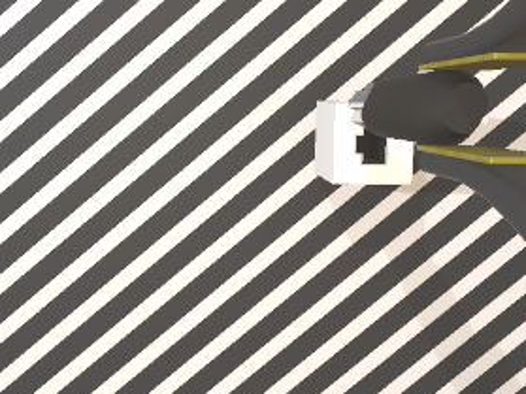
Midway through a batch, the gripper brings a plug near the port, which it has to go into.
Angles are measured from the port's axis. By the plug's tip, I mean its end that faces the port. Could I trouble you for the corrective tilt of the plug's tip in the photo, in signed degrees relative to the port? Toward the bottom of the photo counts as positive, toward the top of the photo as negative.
-2°
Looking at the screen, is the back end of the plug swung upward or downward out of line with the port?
upward
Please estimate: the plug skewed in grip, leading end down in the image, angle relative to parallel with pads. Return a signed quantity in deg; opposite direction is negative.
0
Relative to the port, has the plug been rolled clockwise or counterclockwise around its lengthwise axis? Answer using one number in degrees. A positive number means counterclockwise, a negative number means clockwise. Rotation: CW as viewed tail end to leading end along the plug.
-24
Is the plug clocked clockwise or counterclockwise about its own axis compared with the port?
clockwise
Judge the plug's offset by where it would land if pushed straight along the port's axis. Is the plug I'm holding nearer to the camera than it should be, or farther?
It's nearer than it should be.
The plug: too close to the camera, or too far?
Too close
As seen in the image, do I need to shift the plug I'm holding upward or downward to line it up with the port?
downward
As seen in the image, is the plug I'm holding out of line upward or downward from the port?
upward
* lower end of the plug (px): (368,107)
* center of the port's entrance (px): (374,144)
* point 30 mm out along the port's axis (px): (412,155)
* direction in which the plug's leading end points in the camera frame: [0.00, -0.05, 1.00]
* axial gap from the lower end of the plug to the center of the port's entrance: 17.5 mm
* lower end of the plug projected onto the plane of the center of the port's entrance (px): (350,105)
